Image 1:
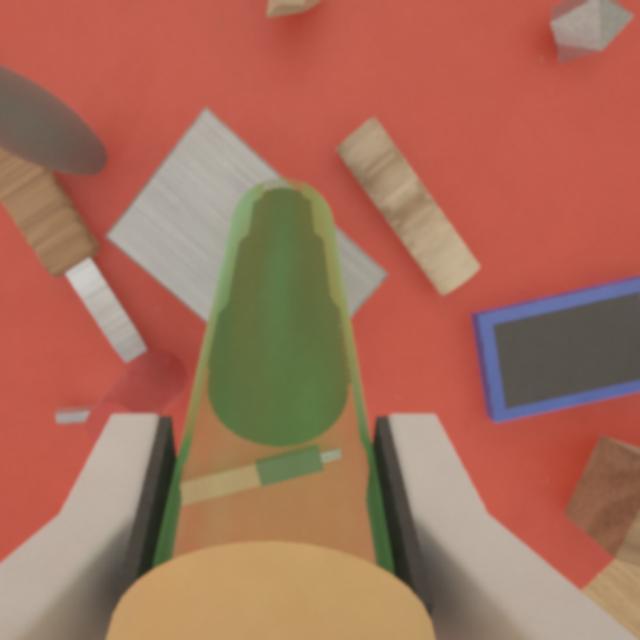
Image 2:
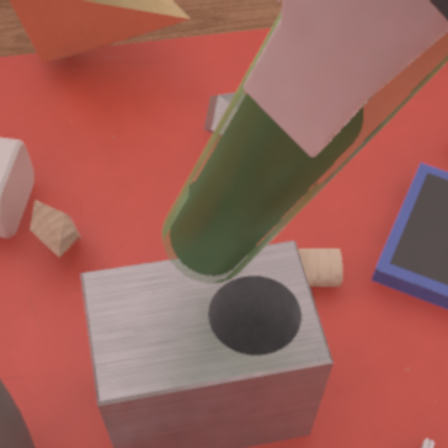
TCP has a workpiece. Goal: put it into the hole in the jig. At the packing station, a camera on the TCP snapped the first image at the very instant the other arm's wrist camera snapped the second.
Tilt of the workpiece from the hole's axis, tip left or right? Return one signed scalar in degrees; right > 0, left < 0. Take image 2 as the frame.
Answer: -17
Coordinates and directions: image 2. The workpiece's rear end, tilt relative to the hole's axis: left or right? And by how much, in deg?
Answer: Right, 17°
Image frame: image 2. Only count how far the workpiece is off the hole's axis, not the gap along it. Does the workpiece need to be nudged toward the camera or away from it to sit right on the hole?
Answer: Toward it
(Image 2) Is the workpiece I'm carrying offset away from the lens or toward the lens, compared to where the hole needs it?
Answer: It's offset away from the lens.
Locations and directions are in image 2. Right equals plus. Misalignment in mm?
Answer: -15.2 mm
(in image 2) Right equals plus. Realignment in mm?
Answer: 15.2 mm
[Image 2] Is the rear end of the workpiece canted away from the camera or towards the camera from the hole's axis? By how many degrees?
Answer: Towards, 14°
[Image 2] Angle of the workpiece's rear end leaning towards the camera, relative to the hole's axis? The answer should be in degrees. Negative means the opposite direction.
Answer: +14
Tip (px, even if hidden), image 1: [282, 230]
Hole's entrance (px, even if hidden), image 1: [281, 298]
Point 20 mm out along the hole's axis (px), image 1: [282, 302]
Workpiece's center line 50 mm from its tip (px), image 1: [279, 322]
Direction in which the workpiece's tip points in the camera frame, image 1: [0.02, -0.58, 0.82]
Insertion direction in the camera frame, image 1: [0.00, -0.23, 0.97]
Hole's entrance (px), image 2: [255, 314]
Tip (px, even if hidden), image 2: [206, 240]
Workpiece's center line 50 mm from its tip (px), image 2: [268, 159]
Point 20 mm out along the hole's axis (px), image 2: [258, 277]
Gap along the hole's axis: 22.3 mm
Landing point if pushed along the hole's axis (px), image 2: [207, 284]
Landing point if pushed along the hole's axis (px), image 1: [281, 233]
